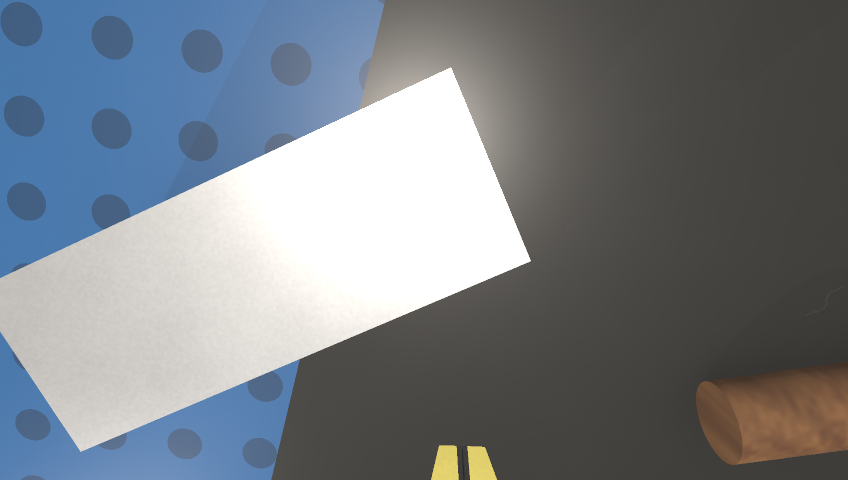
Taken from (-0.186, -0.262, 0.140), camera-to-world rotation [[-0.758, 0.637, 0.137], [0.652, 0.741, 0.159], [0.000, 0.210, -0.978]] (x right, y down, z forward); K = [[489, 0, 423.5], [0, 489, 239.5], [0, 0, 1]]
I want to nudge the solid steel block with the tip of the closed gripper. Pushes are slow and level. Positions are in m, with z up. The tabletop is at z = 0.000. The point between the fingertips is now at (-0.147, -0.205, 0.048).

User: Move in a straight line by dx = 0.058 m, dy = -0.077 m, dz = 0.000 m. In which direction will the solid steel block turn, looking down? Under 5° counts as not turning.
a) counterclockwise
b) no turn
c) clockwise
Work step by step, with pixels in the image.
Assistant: The push goes from (460, 464) to (0, 373).
In the image, it goes mostly left.
The center of mass is at (292, 242). Projected to the push's height, it's at (264, 264).
The push's line passes below the center of mass.
Pushing left, below the center of mass, turns it clockwise.
Answer: c
